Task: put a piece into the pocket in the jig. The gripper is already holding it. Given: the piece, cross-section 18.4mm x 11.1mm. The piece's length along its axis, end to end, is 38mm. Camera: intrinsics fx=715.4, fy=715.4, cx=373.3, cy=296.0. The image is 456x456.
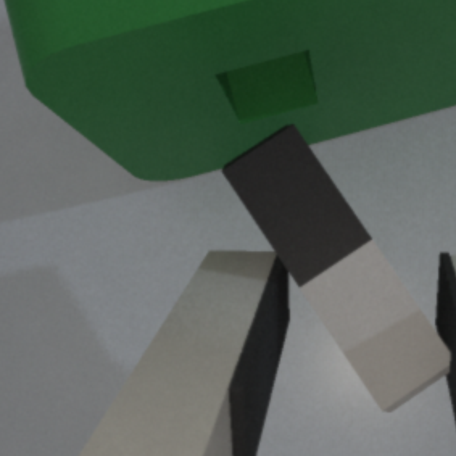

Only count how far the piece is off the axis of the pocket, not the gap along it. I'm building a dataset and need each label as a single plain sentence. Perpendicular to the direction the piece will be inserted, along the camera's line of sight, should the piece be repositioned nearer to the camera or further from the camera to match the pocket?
It should be repositioned further from the camera.
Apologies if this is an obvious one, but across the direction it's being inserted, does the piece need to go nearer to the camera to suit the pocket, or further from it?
further
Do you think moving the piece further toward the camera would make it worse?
Yes
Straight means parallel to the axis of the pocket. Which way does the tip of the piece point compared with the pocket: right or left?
Left
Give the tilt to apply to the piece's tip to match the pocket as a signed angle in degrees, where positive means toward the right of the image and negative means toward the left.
+18°
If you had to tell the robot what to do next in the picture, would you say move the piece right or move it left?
I'd say move it right.
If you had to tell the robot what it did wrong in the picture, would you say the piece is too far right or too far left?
I'd say it's too far left.
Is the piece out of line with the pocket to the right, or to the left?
left
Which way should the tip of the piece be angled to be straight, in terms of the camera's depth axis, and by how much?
Toward the camera, 2°
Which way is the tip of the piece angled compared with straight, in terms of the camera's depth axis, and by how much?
Away from the camera, 2°
